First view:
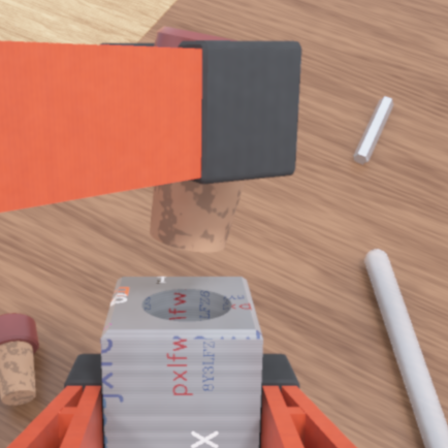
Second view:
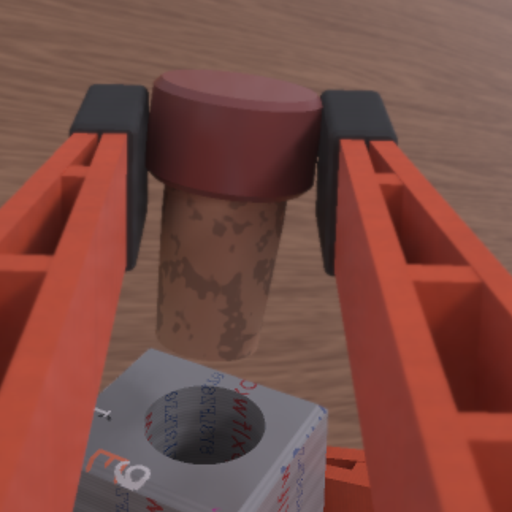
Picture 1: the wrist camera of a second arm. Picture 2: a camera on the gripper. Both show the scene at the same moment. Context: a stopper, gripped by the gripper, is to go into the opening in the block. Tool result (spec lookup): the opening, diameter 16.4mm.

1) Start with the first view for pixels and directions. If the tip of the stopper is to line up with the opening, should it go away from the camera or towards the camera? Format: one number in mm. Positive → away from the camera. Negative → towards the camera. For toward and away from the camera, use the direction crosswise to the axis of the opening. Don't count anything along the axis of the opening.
0.0
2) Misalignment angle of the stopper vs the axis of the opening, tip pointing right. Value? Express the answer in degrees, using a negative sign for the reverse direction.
-10.7
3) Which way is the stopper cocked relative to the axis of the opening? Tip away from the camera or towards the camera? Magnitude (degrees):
away, 1.1°
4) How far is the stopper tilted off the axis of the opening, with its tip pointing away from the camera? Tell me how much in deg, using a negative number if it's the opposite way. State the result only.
1.1
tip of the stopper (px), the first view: [187, 238]
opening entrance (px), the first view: [186, 304]
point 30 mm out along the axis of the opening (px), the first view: [187, 137]
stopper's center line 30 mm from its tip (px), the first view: [222, 63]
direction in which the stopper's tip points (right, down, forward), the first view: [-0.19, 0.93, 0.33]
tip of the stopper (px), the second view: [206, 338]
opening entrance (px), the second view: [204, 422]
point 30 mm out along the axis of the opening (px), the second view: [208, 212]
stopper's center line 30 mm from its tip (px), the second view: [236, 113]
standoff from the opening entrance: 12.3 mm
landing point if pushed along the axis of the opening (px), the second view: [204, 422]
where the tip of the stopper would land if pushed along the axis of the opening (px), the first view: [187, 304]
